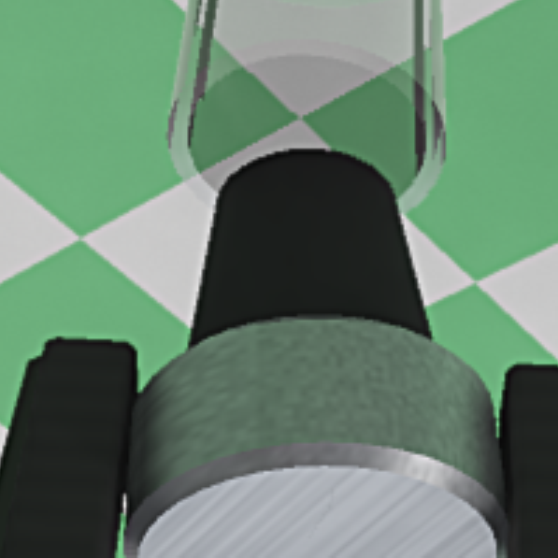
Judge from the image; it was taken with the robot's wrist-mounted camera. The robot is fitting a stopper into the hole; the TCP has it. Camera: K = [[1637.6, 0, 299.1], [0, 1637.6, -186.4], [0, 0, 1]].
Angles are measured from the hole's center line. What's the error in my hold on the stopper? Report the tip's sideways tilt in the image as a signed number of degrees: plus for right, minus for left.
-4°

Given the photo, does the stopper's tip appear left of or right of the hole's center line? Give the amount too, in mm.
0 mm

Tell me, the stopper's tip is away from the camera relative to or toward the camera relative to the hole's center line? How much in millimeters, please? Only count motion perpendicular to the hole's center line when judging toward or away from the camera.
6 mm away

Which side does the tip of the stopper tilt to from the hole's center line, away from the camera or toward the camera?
Toward
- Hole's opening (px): (306, 144)
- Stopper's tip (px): (306, 207)
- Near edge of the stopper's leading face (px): (310, 148)
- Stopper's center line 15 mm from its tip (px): (311, 375)
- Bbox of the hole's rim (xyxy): [188, 55, 425, 225]
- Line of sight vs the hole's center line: 46 deg

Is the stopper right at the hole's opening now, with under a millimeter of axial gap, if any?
Yes
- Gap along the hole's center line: 1 mm
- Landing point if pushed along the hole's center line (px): (306, 199)
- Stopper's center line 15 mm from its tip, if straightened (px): (296, 366)
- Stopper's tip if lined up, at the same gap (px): (305, 152)
